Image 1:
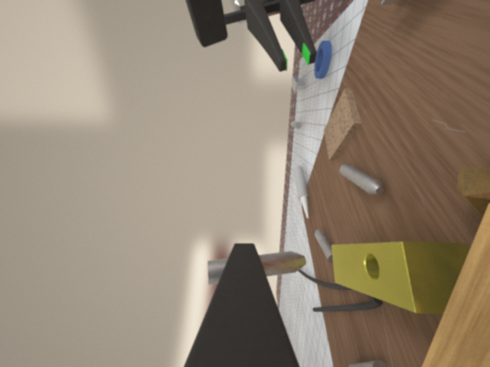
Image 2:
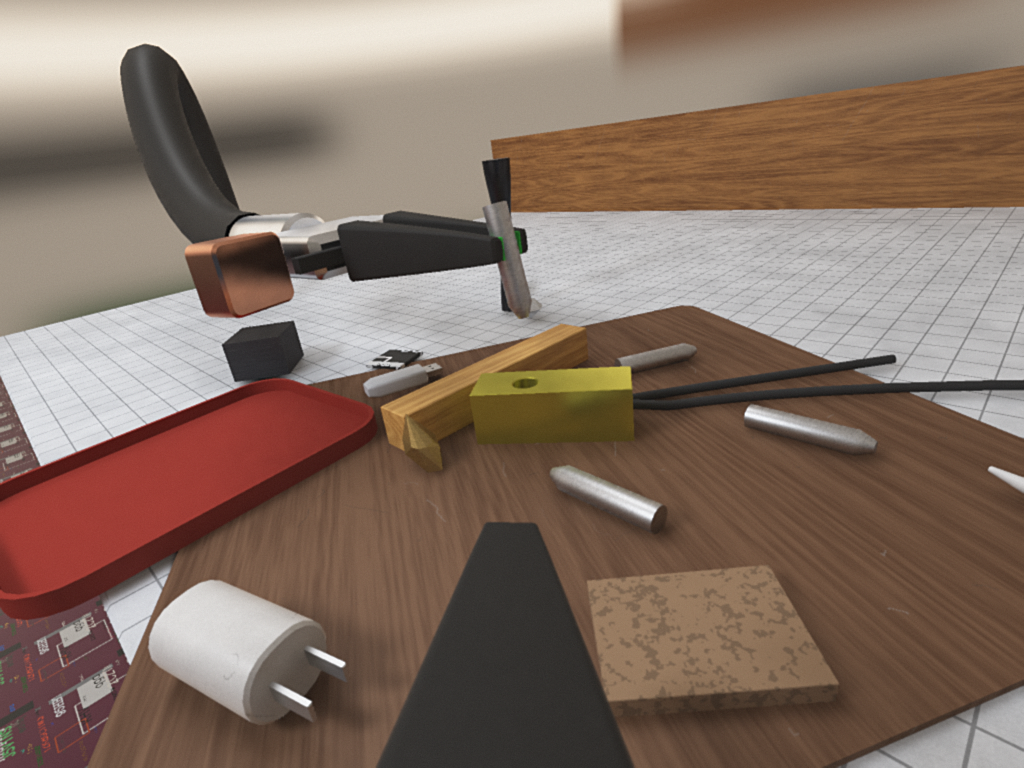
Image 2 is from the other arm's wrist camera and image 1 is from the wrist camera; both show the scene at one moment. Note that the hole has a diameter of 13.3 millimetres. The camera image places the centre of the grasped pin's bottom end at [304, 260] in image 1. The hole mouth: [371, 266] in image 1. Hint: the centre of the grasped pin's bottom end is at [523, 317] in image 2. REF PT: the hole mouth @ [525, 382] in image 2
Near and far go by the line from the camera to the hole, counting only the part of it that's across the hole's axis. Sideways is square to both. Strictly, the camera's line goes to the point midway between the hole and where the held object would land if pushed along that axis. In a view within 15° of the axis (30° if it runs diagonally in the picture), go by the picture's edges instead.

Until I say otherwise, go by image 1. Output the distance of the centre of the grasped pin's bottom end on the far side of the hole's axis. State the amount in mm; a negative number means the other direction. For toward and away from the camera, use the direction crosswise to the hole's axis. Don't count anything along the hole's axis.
4
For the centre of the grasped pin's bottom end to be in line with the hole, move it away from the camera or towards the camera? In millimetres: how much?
4 mm towards
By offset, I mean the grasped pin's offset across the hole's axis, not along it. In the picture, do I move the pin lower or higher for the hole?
Move it lower in the picture.
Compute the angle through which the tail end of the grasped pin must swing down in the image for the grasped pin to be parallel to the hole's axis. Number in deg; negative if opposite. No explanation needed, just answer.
-8
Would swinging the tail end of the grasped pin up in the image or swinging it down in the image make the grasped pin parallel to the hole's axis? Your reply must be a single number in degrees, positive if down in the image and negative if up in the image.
-8
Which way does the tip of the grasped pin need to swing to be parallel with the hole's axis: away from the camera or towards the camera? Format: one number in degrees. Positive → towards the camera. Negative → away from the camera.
9
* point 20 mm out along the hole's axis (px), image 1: [334, 265]
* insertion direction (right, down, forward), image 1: [1.00, 0.02, -0.01]
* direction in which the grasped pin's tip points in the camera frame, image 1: [0.98, -0.05, 0.18]
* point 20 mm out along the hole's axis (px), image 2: [520, 346]
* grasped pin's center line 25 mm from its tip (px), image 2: [510, 267]
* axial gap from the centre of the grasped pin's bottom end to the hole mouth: 36 mm
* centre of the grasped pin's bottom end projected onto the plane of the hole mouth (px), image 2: [531, 384]
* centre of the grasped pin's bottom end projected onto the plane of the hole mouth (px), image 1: [367, 261]
